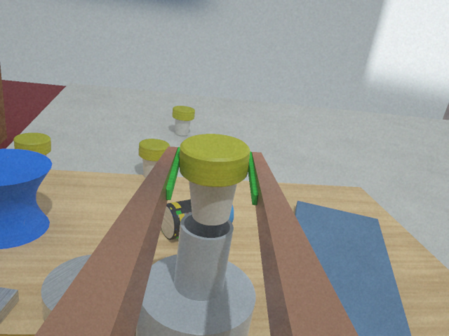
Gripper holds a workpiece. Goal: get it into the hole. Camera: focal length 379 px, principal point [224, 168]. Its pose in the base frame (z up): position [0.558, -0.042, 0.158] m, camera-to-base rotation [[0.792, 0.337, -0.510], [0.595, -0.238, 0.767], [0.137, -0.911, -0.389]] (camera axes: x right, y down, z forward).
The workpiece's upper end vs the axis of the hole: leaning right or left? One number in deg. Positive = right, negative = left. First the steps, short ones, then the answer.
Tip at [210, 215]
30 mm back along its center line: [214, 152]
If it were straight, that would be at [219, 152]
The difference has a component of 4.9 px left
At about 2.44 px/mm, that's 4.9 / 2.44 = 2.0 mm
Its upper end leans asin(2.0 / 30) = 4° that way, so its tip points right
Answer: -4

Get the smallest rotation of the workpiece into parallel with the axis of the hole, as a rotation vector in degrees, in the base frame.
[-4, 2, 0]

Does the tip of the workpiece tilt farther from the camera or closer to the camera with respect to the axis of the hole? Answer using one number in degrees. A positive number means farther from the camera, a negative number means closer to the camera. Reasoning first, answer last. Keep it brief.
If it were straight, the workpiece would be seen about 60° from end-on
It's seen about 58° from end-on
Its upper end leans 60 - 58 = 2° closer to the camera, so its tip points farther from the camera
Answer: +2

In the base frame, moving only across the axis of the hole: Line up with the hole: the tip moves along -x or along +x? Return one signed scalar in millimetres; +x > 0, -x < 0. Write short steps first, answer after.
Move right ≈ -1.0 mm, along [0.82, 0.57, 0.00]
Move farther from the camera ≈ 1.5 mm, along [-0.57, 0.82, 0.00]
x: -1.0 × 0.82 + 1.5 × -0.57 = -1.7 mm
Answer: -1.7

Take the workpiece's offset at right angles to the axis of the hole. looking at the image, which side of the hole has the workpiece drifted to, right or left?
right

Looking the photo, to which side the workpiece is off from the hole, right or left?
Right

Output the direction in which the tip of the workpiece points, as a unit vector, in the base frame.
[0.03, 0.07, -1.00]
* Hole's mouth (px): [207, 224]
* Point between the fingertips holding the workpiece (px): [214, 153]
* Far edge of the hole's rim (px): [208, 213]
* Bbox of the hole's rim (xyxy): [184, 212, 230, 238]
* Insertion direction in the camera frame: [-0.14, 0.91, 0.39]
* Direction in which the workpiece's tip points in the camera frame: [-0.07, 0.90, 0.42]

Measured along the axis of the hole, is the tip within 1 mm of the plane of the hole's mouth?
No
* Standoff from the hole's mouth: 6.2 mm
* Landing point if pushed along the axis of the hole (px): [209, 226]
